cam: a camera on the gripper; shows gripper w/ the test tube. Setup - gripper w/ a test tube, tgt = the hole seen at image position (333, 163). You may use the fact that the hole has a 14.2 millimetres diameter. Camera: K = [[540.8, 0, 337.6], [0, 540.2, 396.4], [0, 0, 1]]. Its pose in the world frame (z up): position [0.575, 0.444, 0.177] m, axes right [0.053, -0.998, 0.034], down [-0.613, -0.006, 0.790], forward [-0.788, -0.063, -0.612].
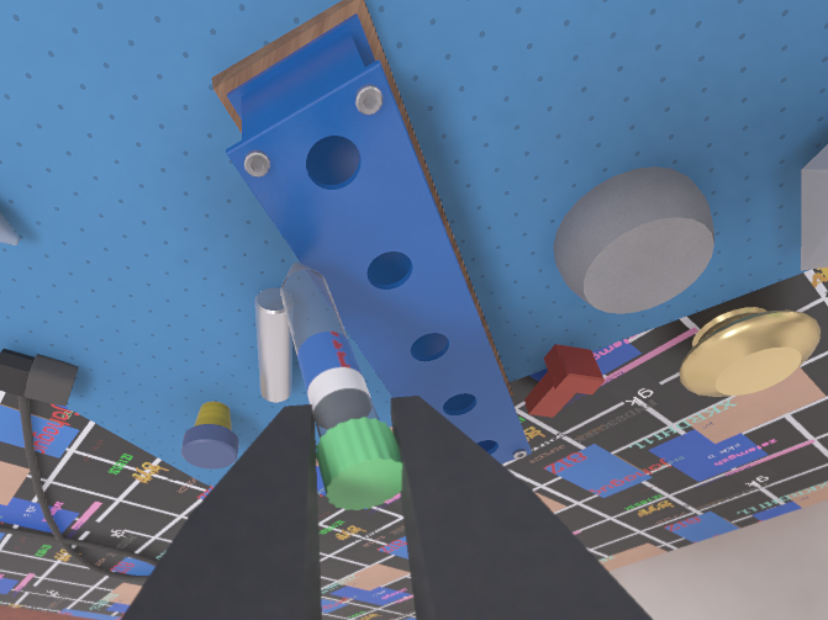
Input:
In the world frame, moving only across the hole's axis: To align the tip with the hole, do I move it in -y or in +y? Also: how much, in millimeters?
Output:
-y, 10 mm

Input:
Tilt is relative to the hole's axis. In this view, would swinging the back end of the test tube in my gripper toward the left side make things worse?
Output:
No

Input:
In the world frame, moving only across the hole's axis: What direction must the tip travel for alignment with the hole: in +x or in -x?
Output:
+x

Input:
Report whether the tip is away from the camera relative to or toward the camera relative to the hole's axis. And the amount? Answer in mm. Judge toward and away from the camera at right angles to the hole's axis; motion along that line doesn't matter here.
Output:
Away, 28 mm

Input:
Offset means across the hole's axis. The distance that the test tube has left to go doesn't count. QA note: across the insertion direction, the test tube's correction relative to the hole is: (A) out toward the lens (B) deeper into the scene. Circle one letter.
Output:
A

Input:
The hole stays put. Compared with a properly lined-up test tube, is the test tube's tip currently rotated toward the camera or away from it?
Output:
The tip is rotated 3° away from the camera.

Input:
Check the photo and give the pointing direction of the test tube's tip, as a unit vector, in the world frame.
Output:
[-0.12, 0.19, -0.98]

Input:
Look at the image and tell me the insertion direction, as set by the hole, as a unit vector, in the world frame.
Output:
[-0.05, 0.09, -0.99]
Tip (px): (296,267)
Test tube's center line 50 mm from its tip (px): (334,383)
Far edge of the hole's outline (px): (336,189)
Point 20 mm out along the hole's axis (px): (343,205)
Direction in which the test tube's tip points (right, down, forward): [-0.23, -0.70, 0.68]
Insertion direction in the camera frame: [-0.12, -0.76, 0.64]
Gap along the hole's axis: 2 mm
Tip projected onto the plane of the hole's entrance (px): (296,264)
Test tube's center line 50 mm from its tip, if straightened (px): (312,395)
